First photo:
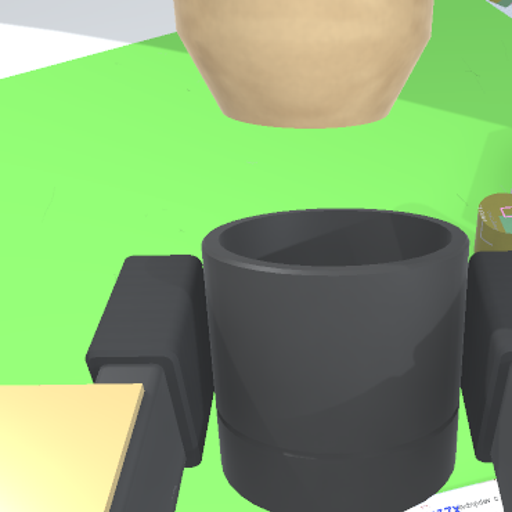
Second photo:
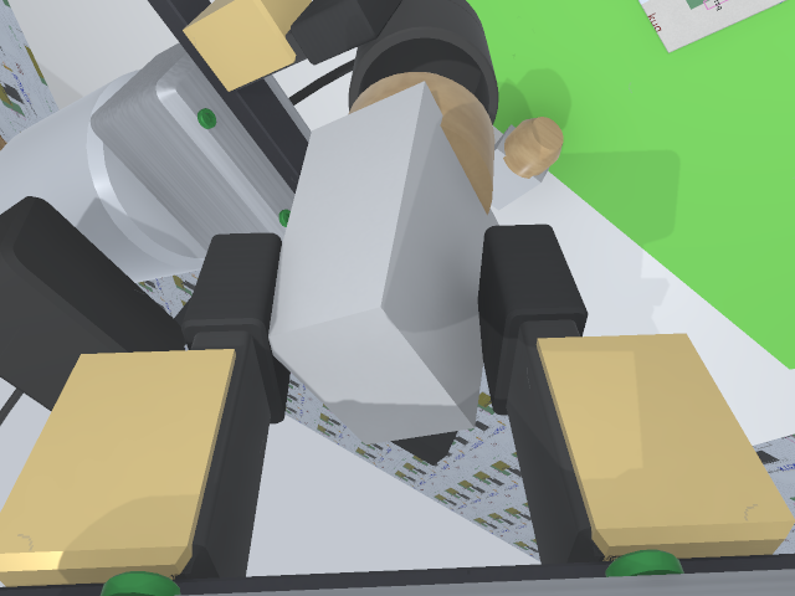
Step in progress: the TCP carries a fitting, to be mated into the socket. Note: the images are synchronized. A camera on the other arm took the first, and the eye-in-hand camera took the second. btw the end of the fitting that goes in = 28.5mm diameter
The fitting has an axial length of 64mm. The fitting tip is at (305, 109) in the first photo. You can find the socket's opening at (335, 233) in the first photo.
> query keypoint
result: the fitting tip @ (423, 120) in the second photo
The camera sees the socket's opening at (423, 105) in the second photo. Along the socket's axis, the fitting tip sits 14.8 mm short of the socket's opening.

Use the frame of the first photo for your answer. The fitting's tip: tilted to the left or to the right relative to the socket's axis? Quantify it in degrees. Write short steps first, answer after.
Tip at (305, 109)
10 mm back along its center line: (304, 17)
If it were straight, that would be at (302, 17)
The difference has a component of 2.2 px to the right
At about 8.84 px/mm, that's 2.2 / 8.84 = 0.2 mm
Its rear end leans asin(0.2 / 10) = 1° that way, so its tip points to the left
So: 1° left

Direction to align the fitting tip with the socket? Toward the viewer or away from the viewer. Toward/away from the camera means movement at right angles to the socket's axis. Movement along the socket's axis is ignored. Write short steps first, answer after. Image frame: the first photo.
The first photo: tip at (305, 109), socket at (335, 233)
The second photo: tip at (423, 120), socket at (423, 105)
Let g be the gap along the axis, d the offset away from the first photo's camera, and s the offset to the right in the first photo
s ≈ -3.4 mm
In the first photo it looks 14.8 mm out along the axis: 0.97 g + 0.23 d = 14.8
In the second photo it looks 0.0 mm across the axis (right is positive): 0.89 d + 0.45 s = 0.0
Solving: g = 14.9 mm, d = 1.7 mm
So: toward

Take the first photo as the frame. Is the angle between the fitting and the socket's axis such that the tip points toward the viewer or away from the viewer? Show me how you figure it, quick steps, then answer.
Tip at (305, 109)
10 mm back along its center line: (304, 17)
If it were straight, that would be at (302, 17)
The difference has a component of 0.9 px toward the viewer
At about 0.63 px/mm, that's 0.9 / 0.63 = 1.4 mm
Its rear end leans asin(1.4 / 10) = 8° that way, so its tip points away from the viewer
So: away
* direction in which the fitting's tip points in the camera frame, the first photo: [-0.02, 0.87, 0.50]
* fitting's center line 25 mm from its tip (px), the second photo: (408, 197)
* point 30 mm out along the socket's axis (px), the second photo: (424, 176)
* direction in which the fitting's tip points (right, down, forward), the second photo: [0.13, -0.73, 0.67]
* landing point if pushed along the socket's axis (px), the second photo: (422, 89)
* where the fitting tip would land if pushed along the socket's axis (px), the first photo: (309, 231)

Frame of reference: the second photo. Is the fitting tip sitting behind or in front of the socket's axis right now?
in front

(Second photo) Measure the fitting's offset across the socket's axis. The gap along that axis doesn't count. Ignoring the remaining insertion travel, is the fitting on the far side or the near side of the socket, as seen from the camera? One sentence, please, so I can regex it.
It is on the near side.
